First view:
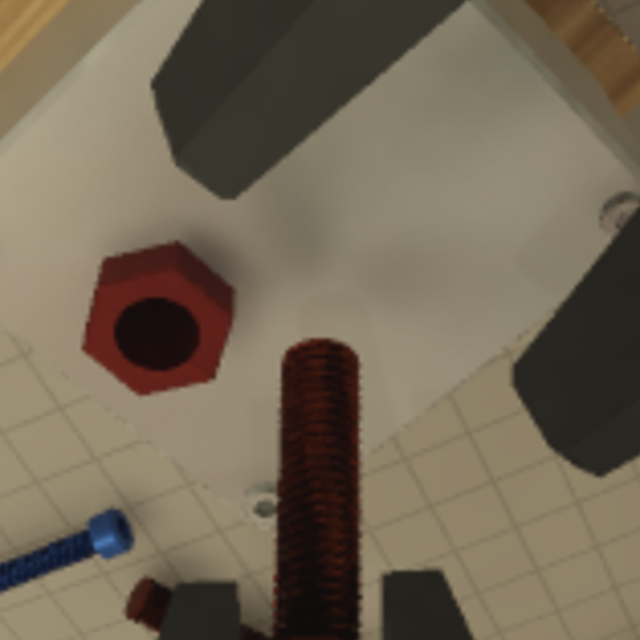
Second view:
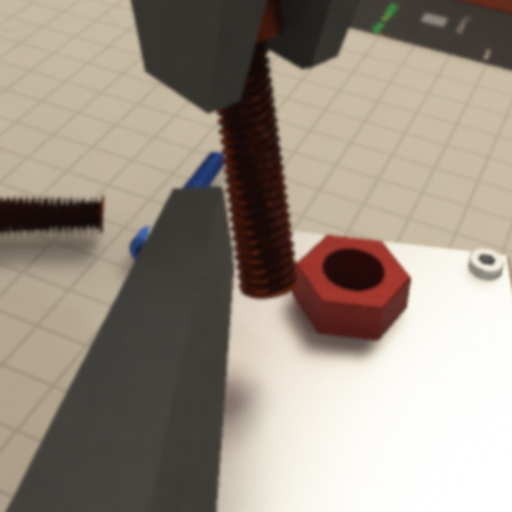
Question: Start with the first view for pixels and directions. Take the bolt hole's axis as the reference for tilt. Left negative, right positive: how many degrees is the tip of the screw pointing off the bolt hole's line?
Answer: 2°

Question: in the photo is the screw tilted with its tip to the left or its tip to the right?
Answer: right

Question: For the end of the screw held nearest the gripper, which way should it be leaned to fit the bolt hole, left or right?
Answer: right

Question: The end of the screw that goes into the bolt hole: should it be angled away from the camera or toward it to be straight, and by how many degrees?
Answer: Away from the camera, 21°

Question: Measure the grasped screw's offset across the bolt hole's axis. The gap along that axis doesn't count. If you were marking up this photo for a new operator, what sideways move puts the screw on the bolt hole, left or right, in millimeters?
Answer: Left, 20.8 mm

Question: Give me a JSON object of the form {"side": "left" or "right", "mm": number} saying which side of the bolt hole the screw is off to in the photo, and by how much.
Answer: {"side": "right", "mm": 20.8}

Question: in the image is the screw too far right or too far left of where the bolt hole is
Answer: too far right

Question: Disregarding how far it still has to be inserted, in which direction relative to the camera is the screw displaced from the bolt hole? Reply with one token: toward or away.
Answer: toward

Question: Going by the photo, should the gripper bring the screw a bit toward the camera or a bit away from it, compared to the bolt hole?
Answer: A bit away from the camera, 1.1 mm.
